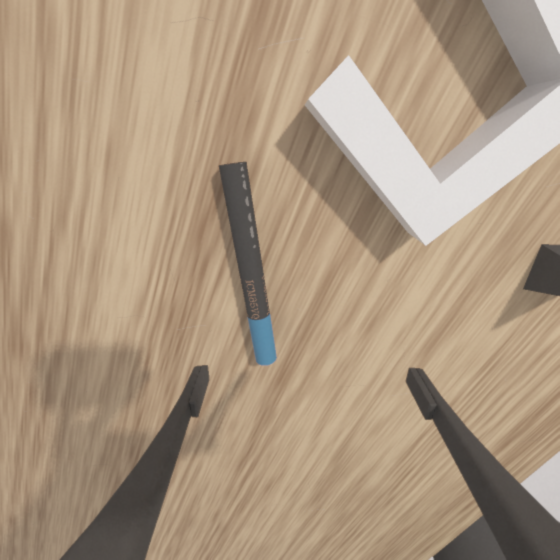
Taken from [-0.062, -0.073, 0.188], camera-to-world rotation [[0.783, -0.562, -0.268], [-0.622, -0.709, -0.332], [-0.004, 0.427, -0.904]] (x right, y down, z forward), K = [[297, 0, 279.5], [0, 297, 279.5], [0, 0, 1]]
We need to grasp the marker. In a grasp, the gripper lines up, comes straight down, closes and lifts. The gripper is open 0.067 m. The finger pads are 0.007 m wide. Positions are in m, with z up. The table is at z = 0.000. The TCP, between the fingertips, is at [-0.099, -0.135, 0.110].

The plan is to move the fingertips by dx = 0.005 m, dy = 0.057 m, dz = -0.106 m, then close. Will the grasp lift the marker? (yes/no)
yes

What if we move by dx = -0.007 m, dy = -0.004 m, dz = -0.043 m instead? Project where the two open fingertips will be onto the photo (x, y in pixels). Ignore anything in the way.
[223, 320] and [363, 322]

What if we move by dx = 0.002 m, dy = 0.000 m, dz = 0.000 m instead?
[213, 368] and [411, 371]

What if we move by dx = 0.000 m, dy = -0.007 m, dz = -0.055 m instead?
[241, 303] and [371, 305]

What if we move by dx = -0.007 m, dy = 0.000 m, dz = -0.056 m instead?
[223, 301] and [353, 303]
